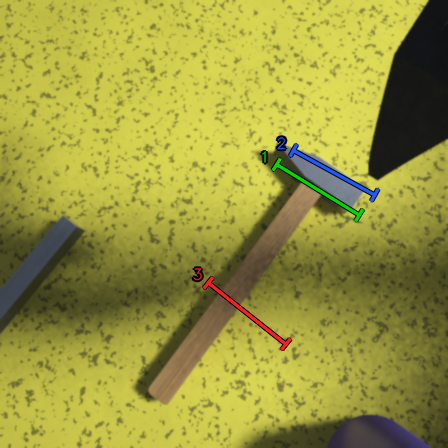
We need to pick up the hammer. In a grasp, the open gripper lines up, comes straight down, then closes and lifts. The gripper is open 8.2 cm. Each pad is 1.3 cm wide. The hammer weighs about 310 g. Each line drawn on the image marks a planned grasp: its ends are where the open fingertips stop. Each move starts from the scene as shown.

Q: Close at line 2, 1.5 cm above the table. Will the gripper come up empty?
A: Yes.

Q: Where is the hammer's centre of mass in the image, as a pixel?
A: [310, 194]

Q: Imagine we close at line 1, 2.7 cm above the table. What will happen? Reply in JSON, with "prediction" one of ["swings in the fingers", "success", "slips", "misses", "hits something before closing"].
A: {"prediction": "misses"}
